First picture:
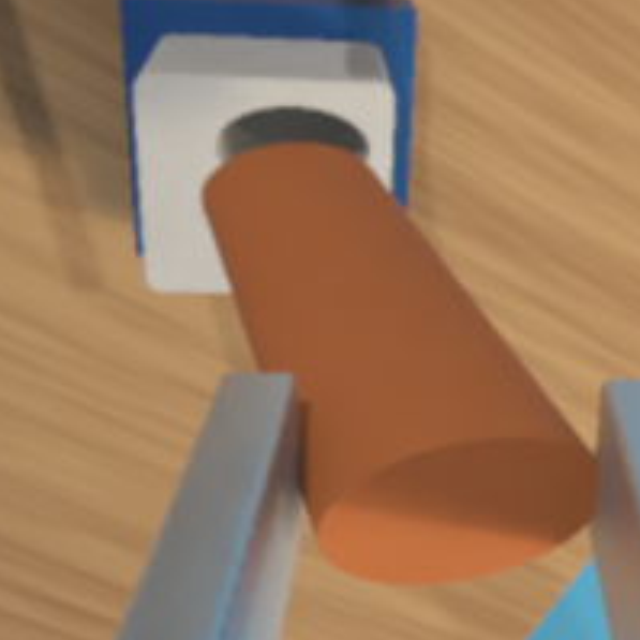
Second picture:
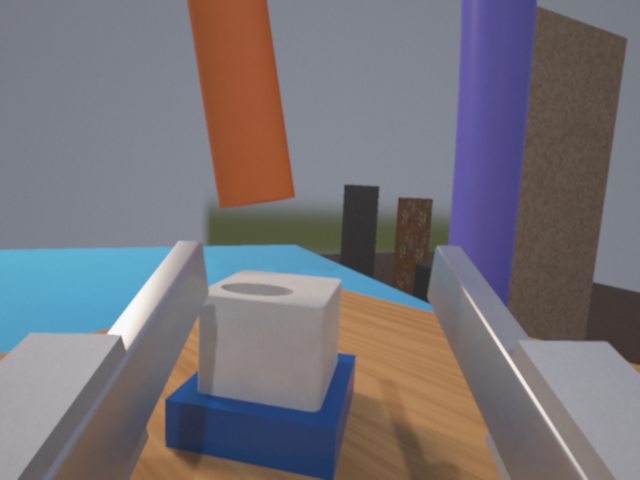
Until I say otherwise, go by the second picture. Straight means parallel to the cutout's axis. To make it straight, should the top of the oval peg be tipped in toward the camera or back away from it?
It should be tipped 5 degrees in toward the camera.
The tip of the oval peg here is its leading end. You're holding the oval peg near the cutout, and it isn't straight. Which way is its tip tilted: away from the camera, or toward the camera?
toward
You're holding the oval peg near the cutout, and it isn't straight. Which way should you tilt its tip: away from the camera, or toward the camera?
away
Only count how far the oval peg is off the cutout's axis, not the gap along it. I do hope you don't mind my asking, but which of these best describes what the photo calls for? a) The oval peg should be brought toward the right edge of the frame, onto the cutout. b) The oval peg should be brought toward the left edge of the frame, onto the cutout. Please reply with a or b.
a
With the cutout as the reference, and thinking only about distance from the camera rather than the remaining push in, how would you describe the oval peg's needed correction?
Further from the camera
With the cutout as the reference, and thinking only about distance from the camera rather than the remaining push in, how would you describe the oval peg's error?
Closer to the camera than the target
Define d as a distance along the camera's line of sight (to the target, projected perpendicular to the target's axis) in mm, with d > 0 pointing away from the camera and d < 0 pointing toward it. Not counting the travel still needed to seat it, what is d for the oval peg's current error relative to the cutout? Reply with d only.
-2.9
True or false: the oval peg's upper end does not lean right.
true
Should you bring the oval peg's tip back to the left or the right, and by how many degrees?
The left, 10°
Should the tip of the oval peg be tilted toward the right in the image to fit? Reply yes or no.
no
